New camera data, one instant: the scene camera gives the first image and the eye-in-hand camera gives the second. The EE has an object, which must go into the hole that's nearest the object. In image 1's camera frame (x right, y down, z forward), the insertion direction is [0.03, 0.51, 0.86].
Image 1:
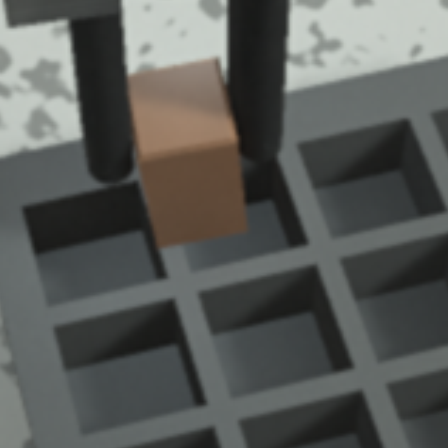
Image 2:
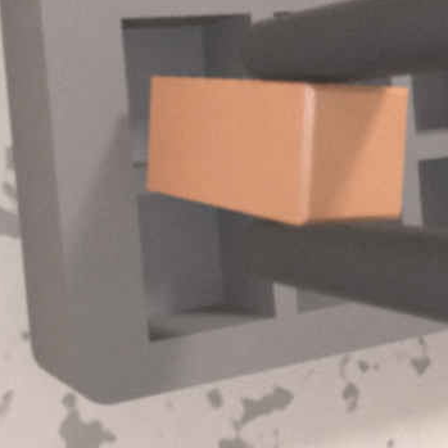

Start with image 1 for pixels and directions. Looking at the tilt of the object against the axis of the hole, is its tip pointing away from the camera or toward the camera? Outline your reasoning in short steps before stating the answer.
If it were straight, the object would be seen about 33° from end-on
It's seen about 26° from end-on
Its tail end leans 33 - 26 = 7° toward the camera, so its tip points away from the camera
Final answer: away
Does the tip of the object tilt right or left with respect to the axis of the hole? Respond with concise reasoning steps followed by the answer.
Tip at (195, 202)
30 mm back along its center line: (183, 138)
If it were straight, that would be at (193, 121)
The difference has a component of 9.6 px left
At about 4.93 px/mm, that's 9.6 / 4.93 = 1.9 mm
Its tail end leans asin(1.9 / 30) = 4° that way, so its tip points right
Final answer: right
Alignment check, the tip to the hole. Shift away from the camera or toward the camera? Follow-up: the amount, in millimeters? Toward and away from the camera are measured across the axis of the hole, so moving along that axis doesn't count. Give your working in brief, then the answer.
Image 1: tip at (195, 202), hole at (233, 209)
Image 2: tip at (193, 132), hole at (194, 88)
Let g be the gap along the axis, d the offset away from image 1's camera, and s the offset to the right in image 1
s ≈ -8.4 mm
In image 1 it looks 1.5 mm out along the axis: 0.55 g + 0.84 d + 0.02 s = 1.5
In image 2 it looks -1.1 mm out along the axis: 0.45 g - 0.85 d + 0.28 s = -1.1
Solving: g = 2.9 mm, d = 0.1 mm
Final answer: toward, 0.1 mm
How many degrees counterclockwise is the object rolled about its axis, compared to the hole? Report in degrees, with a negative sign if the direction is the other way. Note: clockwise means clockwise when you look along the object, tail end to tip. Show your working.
Across its tip, its midline runs from (155, 209) to (235, 194)
Matched to the hole, that would run from (156, 213) to (234, 190)
So it's rolled about 5° clockwise
Final answer: -5
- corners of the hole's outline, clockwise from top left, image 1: (159, 174), (274, 148), (309, 244), (190, 273)
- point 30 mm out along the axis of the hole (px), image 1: (234, 129)
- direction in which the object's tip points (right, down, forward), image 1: [0.09, 0.38, 0.92]
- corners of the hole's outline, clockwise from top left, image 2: (120, 18), (250, 13), (262, 153), (133, 167)
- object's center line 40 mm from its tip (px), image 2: (342, 152)
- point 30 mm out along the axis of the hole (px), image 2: (278, 77)
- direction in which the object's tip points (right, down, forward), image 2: [-0.54, -0.09, 0.84]
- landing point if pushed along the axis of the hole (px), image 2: (186, 133)
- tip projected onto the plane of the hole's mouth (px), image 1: (195, 209)
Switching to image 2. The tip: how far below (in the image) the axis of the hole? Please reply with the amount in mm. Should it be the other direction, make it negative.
8.1
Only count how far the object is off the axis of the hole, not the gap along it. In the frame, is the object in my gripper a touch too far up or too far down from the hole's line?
down
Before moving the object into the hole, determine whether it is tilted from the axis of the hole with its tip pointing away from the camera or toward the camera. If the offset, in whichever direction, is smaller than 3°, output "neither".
toward
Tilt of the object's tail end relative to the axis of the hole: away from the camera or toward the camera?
away
